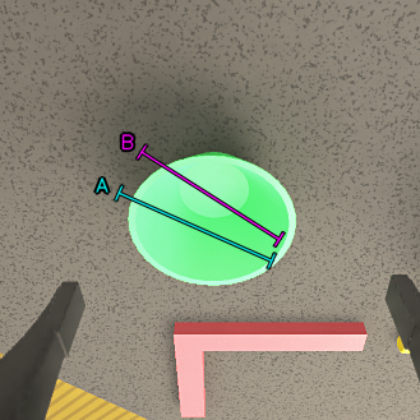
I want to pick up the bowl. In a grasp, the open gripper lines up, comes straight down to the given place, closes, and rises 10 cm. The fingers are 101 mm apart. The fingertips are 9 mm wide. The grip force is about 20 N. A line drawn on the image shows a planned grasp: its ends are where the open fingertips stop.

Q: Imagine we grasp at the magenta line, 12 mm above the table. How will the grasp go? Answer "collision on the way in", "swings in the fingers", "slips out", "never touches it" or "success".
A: success
